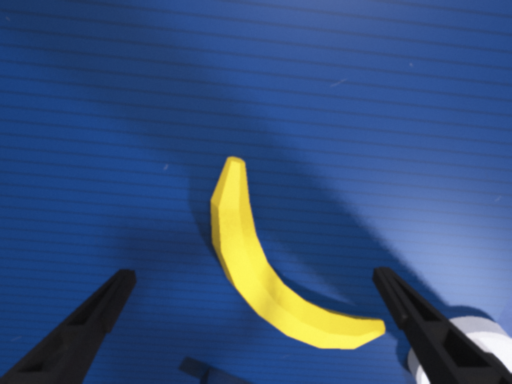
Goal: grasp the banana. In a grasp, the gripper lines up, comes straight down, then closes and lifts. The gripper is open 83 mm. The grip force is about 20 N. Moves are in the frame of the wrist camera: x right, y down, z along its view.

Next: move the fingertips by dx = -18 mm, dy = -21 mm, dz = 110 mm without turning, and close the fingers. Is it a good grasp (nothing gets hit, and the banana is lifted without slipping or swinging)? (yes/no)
yes
